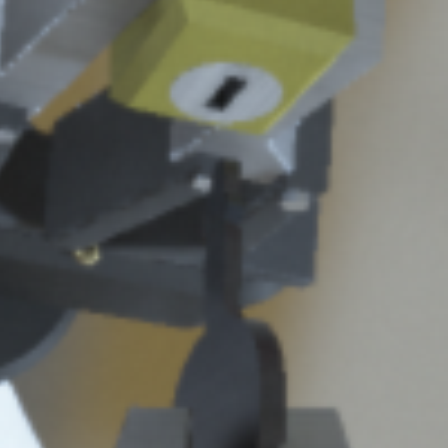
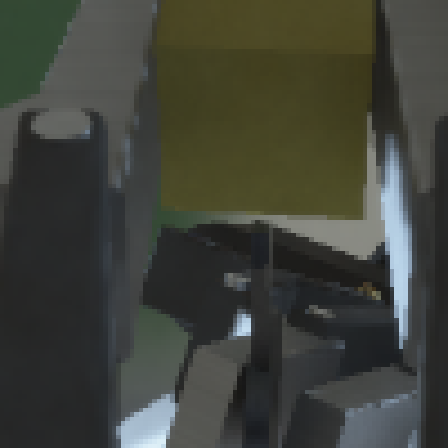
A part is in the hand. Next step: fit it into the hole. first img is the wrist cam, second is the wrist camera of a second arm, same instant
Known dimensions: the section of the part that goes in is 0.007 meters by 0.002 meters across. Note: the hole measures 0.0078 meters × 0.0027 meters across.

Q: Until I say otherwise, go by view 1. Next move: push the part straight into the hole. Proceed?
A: Yes. It's lined up and straight, so slide it straight in.

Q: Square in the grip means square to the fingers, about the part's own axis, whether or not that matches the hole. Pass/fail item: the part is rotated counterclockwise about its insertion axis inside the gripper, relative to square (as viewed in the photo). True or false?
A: False

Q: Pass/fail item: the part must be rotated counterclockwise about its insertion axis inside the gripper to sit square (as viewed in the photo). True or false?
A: True

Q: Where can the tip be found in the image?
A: (226, 162)

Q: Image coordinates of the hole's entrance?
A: (225, 93)

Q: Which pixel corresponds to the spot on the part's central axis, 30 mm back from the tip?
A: (222, 412)

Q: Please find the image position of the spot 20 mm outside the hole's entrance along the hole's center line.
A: (223, 253)

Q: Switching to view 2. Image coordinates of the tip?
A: (261, 226)

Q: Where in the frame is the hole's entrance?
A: (261, 168)

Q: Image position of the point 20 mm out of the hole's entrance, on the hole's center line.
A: (262, 296)

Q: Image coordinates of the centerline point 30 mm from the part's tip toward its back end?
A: (263, 400)

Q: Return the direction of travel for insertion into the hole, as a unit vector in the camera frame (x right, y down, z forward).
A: [-0.02, -0.82, -0.57]

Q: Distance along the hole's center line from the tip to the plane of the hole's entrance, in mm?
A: 8.8 mm

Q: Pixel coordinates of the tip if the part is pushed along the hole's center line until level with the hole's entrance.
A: (260, 168)

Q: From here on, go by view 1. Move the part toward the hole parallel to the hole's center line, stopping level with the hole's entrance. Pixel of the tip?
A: (227, 93)
